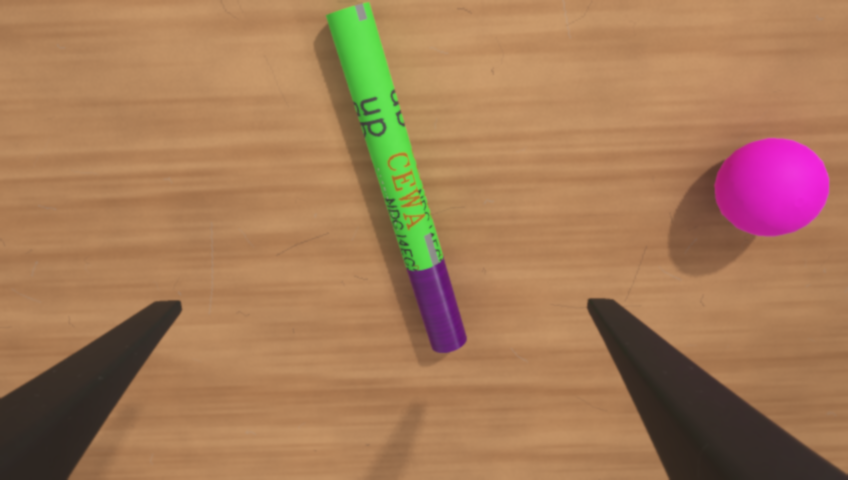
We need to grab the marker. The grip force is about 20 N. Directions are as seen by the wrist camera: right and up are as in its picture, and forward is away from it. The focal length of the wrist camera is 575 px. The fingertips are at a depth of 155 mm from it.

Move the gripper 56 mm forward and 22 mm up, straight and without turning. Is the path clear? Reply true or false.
true

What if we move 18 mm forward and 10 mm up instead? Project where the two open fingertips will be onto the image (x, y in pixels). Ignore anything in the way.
(206, 263) and (570, 262)

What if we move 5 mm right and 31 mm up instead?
(201, 188) and (607, 187)

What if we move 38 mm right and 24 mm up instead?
(322, 216) and (727, 215)

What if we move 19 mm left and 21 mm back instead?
(61, 316) and (532, 313)
